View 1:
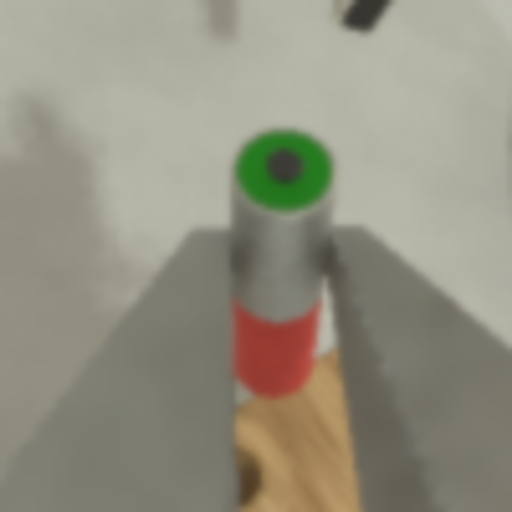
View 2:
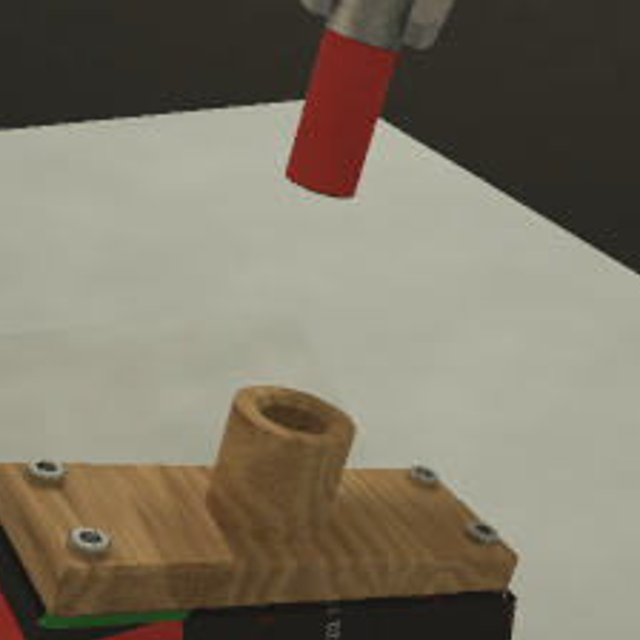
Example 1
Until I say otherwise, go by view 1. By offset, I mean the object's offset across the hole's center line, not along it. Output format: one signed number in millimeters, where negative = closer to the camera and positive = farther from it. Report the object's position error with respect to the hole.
2.4
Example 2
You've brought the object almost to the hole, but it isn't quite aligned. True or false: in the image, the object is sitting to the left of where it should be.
False
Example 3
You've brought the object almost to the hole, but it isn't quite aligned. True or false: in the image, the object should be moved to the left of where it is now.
True
